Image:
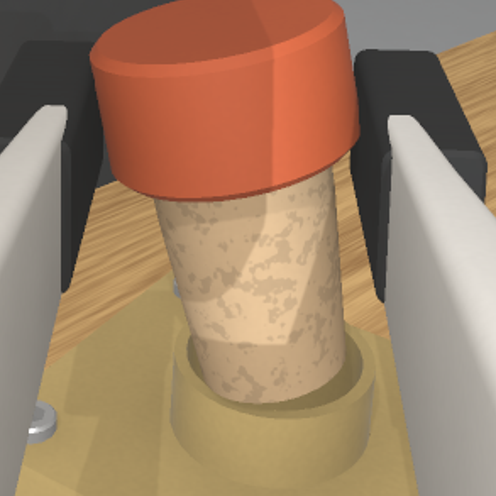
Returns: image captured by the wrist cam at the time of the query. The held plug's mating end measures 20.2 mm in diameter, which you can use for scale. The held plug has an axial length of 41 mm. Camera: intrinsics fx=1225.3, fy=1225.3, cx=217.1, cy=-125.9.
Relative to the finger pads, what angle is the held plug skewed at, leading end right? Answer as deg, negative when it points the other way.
11

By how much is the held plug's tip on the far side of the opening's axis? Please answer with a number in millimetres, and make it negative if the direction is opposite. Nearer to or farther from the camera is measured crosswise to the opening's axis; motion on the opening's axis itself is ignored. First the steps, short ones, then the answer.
Leading end at (274, 359), opening at (274, 353)
Gap along the axis ≈ 2.1 mm
Pushed straight in, it lands at (272, 375)
Its miss has a component of 22.3 px to the near side
Scale that way ≈ 5.13 px/mm
Offset = 22.3 / 5.13 = 4.3 mm
So: -4.3

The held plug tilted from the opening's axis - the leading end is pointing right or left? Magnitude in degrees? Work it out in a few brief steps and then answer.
Leading end at (274, 359)
30 mm back along its center line: (230, 113)
If it were straight, that would be at (293, 116)
The difference has a component of 63.0 px left
At about 9.07 px/mm, that's 63.0 / 9.07 = 6.9 mm
Its top leans asin(6.9 / 30) = 13° that way, so its leading end points right
So: 13° right

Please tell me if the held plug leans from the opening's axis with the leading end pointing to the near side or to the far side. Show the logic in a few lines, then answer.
If it were straight, the held plug would be seen about 56° from end-on
It's seen about 59° from end-on
Its top leans 59 - 56 = 3° to the far side, so its leading end points to the near side
So: Near side
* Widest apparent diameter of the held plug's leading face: 145 px
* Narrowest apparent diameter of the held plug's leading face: 79 px
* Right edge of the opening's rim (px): (363, 363)
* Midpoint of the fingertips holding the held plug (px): (227, 109)
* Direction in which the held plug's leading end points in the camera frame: [0.17, 0.97, 0.15]
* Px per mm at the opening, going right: 8.5
